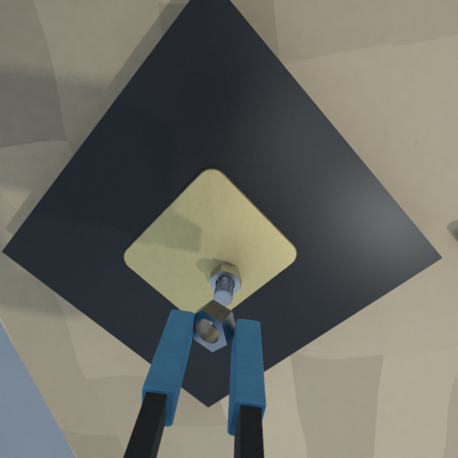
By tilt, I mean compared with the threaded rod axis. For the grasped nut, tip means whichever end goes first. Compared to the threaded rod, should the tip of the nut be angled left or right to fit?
Left.

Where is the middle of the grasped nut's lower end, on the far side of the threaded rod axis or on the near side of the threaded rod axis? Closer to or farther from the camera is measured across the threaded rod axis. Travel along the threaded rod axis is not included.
Near side
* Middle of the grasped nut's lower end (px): (218, 319)
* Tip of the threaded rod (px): (222, 298)
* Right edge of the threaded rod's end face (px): (232, 300)
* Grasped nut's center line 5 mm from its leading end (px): (211, 326)
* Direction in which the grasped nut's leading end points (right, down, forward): [0.49, -0.28, 0.82]
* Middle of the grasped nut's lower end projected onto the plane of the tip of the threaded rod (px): (224, 283)
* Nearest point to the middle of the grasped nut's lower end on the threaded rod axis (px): (216, 336)
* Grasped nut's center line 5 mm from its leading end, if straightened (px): (216, 327)
